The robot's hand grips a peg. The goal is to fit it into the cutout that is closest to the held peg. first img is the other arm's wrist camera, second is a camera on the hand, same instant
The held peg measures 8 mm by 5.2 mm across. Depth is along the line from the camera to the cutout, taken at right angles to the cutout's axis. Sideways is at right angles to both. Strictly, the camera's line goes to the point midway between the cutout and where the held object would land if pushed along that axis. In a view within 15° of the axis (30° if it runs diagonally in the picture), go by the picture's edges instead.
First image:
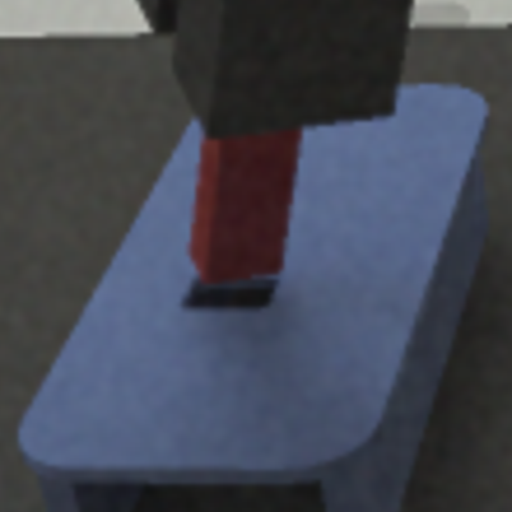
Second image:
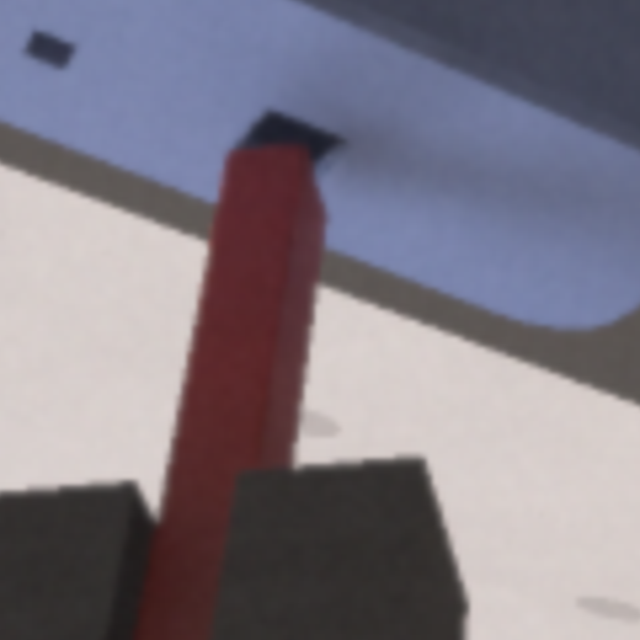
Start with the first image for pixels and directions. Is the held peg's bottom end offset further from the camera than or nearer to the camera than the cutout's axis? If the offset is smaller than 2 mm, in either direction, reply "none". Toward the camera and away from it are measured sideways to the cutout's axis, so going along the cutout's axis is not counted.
none
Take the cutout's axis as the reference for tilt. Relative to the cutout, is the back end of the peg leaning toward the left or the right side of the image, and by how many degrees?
Toward the right side, 13 degrees
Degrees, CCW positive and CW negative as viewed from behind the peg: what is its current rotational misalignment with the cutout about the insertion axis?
33°
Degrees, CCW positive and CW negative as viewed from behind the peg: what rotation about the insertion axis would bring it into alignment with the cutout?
-33°
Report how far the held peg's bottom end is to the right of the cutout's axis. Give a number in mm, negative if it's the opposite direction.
1
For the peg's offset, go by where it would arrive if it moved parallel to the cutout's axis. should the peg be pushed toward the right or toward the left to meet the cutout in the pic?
toward the left
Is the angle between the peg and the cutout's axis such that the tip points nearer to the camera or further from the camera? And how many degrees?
12° further
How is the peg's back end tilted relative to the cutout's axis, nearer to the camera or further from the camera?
nearer
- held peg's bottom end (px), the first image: (235, 262)
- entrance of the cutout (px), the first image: (230, 291)
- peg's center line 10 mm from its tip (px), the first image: (246, 181)
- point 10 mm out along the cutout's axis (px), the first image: (214, 201)
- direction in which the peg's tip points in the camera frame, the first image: [-0.18, 0.79, 0.58]
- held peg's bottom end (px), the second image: (278, 183)
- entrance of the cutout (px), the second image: (290, 147)
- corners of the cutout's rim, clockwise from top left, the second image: (269, 110), (348, 142), (309, 183), (233, 152)
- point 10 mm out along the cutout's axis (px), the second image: (238, 279)
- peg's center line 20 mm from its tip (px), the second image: (235, 448)
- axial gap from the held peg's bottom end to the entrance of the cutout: 3 mm
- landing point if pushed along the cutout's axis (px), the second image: (294, 143)
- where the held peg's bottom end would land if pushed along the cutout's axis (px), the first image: (240, 291)
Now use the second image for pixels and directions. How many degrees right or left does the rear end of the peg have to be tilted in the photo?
9° left.
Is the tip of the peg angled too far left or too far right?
Too far left
